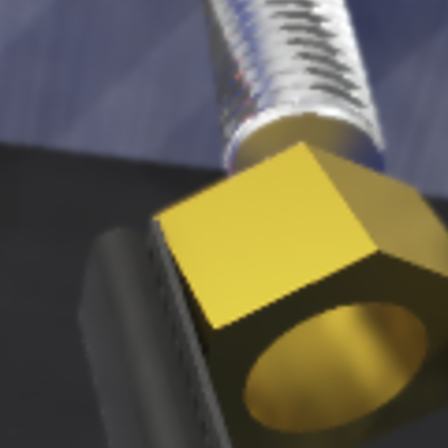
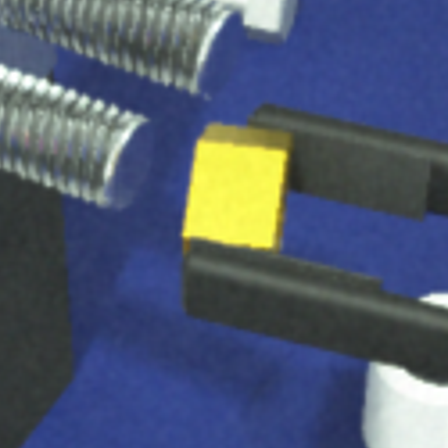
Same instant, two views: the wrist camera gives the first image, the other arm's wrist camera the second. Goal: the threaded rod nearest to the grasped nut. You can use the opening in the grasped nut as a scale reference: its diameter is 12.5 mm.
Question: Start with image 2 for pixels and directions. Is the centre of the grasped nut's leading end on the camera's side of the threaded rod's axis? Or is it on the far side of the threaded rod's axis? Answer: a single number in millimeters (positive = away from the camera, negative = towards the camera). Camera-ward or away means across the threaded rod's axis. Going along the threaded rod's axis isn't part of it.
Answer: -3
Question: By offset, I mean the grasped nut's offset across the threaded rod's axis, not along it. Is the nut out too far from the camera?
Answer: No
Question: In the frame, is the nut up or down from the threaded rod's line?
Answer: It's down from the line in the frame.
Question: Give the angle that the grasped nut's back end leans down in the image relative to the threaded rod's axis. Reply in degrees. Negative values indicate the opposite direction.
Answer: -13.2
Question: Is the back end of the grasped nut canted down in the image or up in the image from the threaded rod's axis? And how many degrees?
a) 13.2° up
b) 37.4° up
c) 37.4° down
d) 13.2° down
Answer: a
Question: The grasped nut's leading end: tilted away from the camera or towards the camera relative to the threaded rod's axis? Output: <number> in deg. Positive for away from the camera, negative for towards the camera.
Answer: -14.7
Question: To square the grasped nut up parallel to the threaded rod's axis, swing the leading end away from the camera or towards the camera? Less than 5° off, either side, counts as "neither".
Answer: away
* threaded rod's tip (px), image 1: (305, 168)
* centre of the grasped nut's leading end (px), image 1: (266, 256)
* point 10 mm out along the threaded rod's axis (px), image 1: (324, 261)
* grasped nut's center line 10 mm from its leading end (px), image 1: (334, 367)
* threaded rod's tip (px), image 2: (132, 166)
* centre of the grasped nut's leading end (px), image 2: (194, 213)
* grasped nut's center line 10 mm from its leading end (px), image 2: (277, 223)
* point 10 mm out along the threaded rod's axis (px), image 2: (204, 193)
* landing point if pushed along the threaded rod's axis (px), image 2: (115, 183)
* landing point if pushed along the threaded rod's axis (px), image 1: (251, 156)
